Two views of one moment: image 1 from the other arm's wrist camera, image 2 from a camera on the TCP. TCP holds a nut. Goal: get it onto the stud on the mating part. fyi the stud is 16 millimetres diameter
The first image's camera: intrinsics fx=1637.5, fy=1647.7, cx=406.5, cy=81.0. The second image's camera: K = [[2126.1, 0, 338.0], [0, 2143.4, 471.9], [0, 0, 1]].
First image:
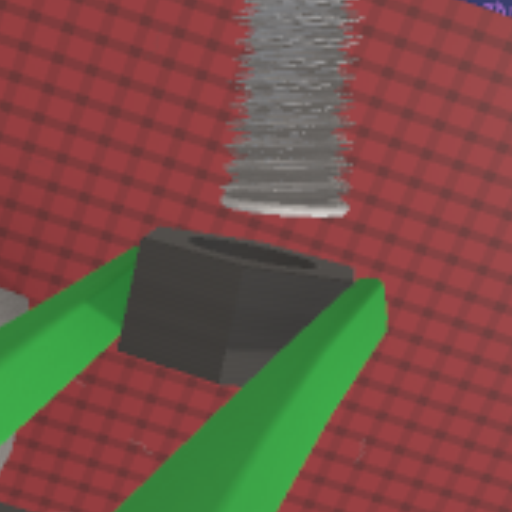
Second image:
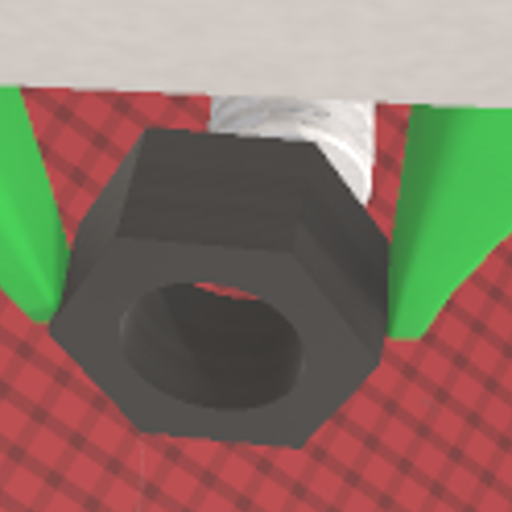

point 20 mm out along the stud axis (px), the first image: (272, 376)
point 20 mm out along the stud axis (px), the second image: (278, 362)
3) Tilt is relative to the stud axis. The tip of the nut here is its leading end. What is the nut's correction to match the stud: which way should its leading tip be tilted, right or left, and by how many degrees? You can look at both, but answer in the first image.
Left, 8 degrees
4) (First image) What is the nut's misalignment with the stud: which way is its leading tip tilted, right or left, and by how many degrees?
Right, 8 degrees
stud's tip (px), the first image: (284, 209)
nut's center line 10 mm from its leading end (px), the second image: (219, 317)
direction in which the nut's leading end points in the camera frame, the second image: [0.14, -0.78, 0.61]
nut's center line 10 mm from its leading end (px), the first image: (235, 333)
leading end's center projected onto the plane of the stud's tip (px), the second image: (241, 188)
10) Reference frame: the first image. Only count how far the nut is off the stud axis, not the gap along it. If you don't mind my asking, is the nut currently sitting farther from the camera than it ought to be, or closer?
farther
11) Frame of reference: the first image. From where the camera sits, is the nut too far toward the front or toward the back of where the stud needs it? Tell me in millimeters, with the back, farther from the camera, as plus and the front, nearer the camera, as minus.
+2.6 mm
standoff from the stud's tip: 5.7 mm
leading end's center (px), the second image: (238, 236)
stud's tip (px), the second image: (288, 186)
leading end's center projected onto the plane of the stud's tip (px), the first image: (256, 205)
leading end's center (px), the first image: (252, 252)
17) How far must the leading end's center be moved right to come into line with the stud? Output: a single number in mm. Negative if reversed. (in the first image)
3.5
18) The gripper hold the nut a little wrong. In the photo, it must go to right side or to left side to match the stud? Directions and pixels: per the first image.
Right side
